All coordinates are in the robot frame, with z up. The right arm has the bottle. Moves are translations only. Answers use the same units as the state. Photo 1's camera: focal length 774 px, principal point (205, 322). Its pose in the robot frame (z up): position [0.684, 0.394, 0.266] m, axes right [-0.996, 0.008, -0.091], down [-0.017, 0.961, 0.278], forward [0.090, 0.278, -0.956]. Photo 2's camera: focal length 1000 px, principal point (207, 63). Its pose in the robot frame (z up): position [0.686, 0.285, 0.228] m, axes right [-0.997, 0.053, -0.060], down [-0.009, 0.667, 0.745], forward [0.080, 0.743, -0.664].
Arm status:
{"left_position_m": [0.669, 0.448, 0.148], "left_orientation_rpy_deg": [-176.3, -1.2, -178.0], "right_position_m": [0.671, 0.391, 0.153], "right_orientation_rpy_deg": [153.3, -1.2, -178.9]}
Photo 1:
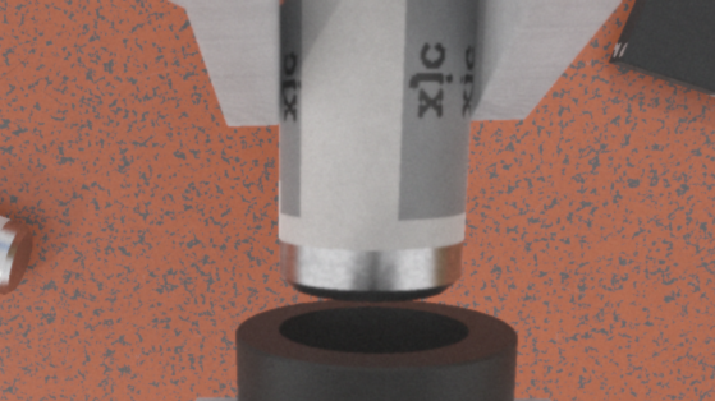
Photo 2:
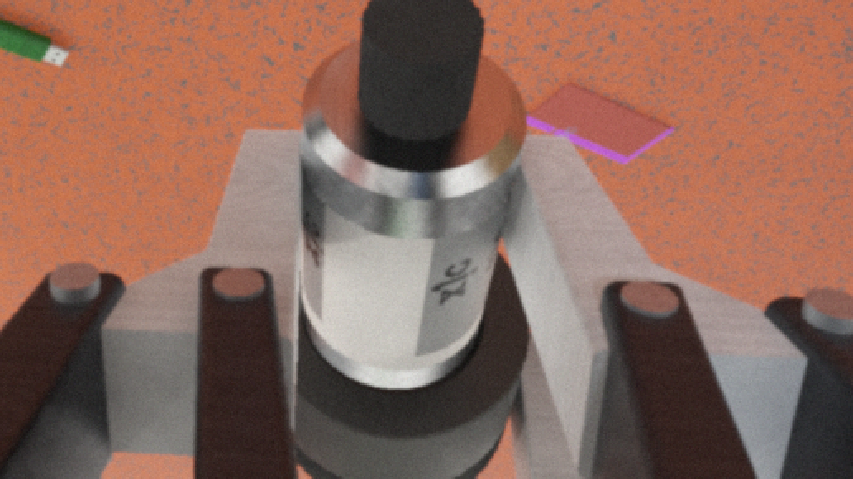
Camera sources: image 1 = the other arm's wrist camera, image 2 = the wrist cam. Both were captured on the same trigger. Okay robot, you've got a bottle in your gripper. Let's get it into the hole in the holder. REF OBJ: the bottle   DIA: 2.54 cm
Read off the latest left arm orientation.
[-176.3, -1.2, -178.0]
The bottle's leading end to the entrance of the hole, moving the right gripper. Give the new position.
[0.670, 0.399, 0.148]
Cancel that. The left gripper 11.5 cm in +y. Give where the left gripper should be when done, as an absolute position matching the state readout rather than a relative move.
[0.669, 0.563, 0.148]
